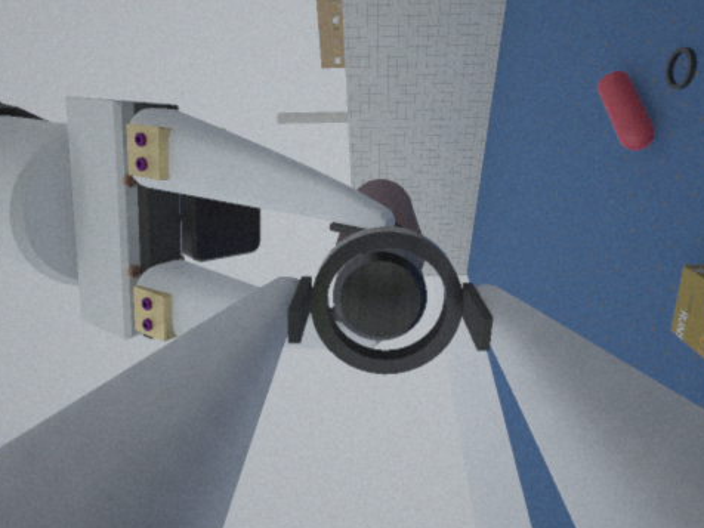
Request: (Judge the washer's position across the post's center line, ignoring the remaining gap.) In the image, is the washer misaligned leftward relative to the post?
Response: No
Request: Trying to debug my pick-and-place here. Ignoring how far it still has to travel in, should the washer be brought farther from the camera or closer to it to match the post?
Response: Farther
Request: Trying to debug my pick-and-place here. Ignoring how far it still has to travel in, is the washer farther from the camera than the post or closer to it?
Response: Closer
